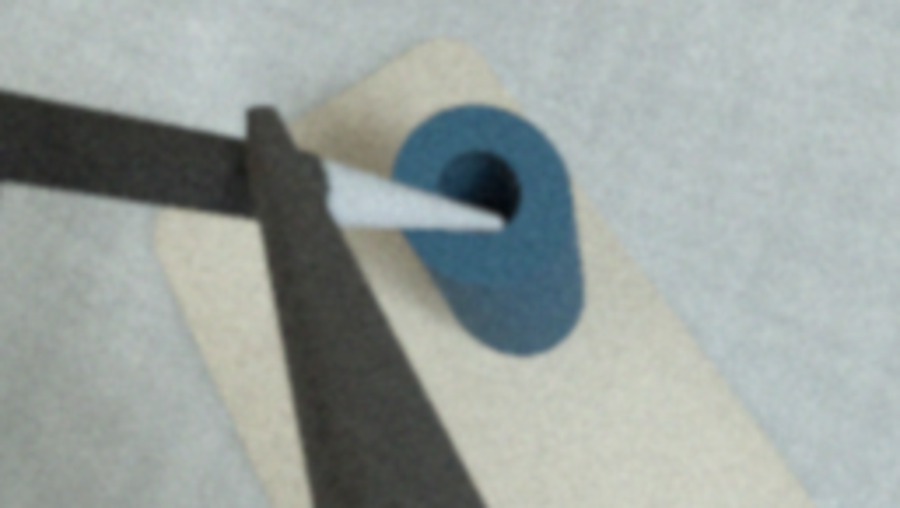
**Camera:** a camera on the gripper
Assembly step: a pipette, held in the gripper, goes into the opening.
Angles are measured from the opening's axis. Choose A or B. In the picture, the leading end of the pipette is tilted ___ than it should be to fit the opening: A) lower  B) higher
B
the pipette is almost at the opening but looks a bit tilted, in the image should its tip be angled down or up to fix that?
its tip should be angled down.
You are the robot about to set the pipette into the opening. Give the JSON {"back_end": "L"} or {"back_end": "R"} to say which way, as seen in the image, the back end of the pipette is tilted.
{"back_end": "L"}
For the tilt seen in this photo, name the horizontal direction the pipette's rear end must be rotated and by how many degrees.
Right, 35°
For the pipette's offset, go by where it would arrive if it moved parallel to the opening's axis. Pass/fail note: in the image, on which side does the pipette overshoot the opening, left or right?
Right
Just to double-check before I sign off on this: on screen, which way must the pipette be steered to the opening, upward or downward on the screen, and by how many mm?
Upward, 4.4 mm
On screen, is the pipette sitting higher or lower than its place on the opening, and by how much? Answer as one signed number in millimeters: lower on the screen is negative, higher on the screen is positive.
-4.4 mm
